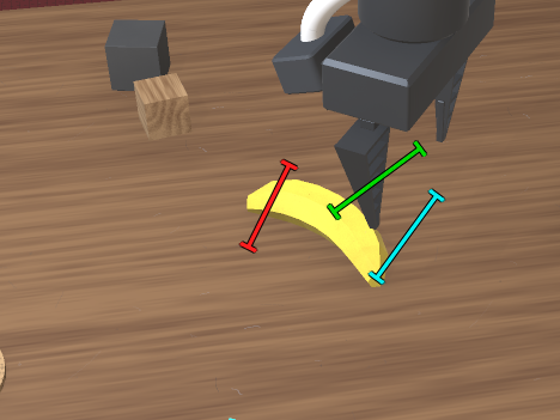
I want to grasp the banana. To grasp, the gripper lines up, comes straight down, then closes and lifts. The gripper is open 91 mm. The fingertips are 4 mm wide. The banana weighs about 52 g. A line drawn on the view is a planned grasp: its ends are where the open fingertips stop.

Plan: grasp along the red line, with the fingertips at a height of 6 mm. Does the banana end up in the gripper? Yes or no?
Yes
